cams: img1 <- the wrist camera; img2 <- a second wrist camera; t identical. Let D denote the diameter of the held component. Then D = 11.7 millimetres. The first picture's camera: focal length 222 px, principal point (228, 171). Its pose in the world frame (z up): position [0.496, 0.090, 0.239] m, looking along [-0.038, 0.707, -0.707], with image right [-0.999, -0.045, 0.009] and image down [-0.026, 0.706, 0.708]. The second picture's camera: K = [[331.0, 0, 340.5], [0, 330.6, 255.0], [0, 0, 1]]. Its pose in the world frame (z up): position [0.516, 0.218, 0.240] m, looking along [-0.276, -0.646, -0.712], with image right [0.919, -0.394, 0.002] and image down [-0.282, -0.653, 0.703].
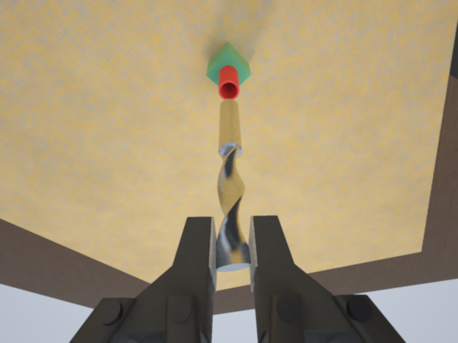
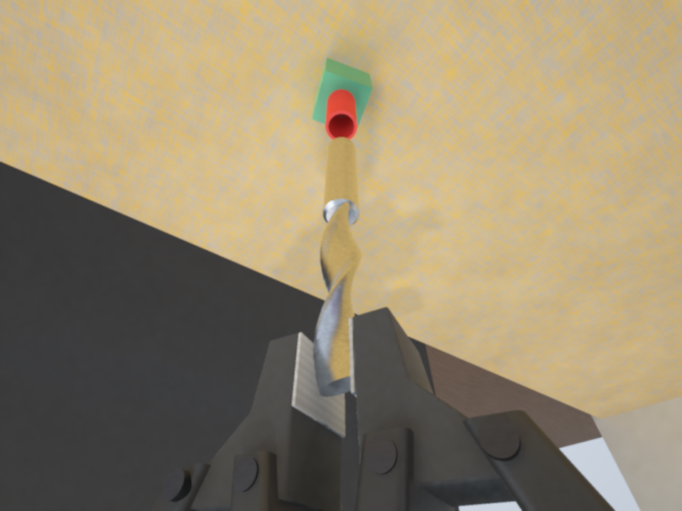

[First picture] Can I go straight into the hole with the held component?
Yes. It's lined up and straight, so guide it straight in.
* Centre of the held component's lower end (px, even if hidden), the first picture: (229, 106)
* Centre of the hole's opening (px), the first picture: (228, 90)
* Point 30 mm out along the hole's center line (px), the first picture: (229, 113)
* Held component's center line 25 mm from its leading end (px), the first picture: (229, 129)
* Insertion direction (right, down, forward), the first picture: [-0.01, -0.71, 0.71]
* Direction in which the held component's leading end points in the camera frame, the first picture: [-0.01, -0.71, 0.70]
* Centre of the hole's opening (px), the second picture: (341, 126)
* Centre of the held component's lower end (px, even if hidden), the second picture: (341, 149)
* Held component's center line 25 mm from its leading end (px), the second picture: (341, 182)
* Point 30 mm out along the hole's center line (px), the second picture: (341, 159)
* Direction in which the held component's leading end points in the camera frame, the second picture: [0.00, -0.70, 0.71]
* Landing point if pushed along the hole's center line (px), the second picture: (341, 126)
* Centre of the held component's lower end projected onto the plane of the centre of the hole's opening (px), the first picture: (228, 90)
